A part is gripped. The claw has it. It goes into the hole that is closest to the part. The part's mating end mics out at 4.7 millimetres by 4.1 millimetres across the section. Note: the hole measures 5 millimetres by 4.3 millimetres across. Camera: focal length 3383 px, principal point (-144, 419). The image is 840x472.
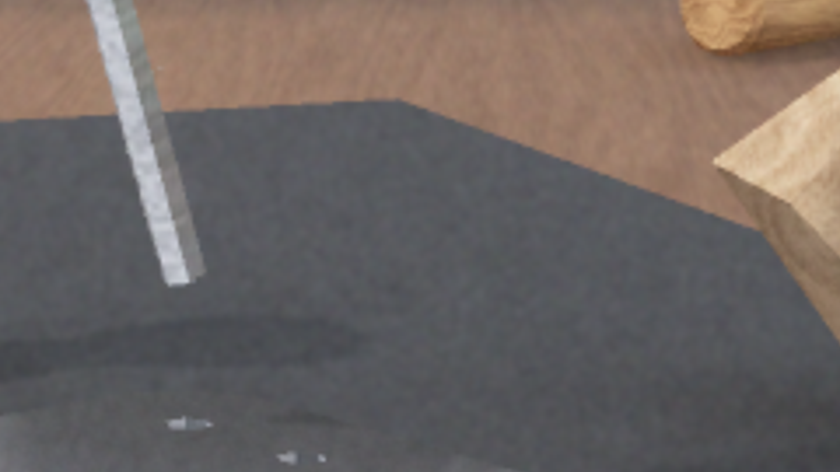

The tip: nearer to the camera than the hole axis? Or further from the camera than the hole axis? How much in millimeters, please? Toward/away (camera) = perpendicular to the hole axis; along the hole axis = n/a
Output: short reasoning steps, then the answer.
Tip at (184, 275), hole at (189, 423)
Gap along the axis ≈ 15.5 mm
Pushed straight in, it lands at (183, 423)
Its miss has a component of 0.4 px further from the camera
Scale that way ≈ 2.4 px/mm
Offset = 0.4 / 2.4 = 0.2 mm
=> 0.2 mm further
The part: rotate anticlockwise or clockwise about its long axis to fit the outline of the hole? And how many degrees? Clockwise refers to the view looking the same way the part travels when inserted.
Unclear from this view: somewhere between 26° clockwise and 9° anticlockwise. I'd look again from closer, or from another side.
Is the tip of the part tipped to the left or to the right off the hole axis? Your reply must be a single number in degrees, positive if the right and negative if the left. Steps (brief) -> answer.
Tip at (184, 275)
20 mm back along its center line: (137, 101)
If it were straight, that would be at (186, 80)
The difference has a component of 48.8 px to the left
At about 10.09 px/mm, that's 48.8 / 10.09 = 4.8 mm
Its back end leans asin(4.8 / 20) = 14° that way, so its tip points to the right
=> 14
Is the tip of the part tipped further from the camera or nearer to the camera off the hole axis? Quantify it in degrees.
16° further
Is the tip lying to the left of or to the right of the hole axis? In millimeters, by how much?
0.6 mm left
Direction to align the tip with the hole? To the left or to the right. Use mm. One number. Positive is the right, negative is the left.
0.6
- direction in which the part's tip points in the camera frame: [0.28, 0.84, 0.46]
